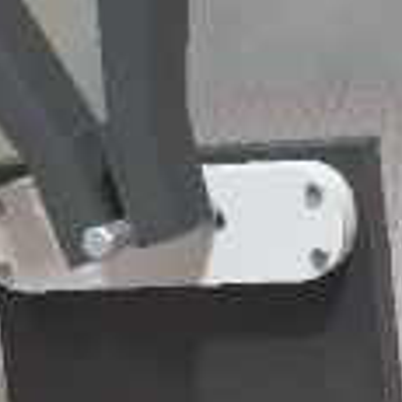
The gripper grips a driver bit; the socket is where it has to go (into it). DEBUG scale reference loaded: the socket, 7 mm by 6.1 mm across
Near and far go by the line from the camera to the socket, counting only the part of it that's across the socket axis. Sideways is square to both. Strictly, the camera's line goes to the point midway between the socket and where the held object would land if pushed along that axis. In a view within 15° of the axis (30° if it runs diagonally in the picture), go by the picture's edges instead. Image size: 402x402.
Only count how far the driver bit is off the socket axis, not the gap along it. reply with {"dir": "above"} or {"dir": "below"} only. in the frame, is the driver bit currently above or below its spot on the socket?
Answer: {"dir": "above"}

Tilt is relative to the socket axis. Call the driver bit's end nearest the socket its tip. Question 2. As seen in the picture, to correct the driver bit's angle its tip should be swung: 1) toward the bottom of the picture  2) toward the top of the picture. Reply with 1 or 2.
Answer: 2

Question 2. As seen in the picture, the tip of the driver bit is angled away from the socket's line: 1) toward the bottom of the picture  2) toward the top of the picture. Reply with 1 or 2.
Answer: 1

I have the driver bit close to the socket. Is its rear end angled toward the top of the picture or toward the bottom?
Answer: Top
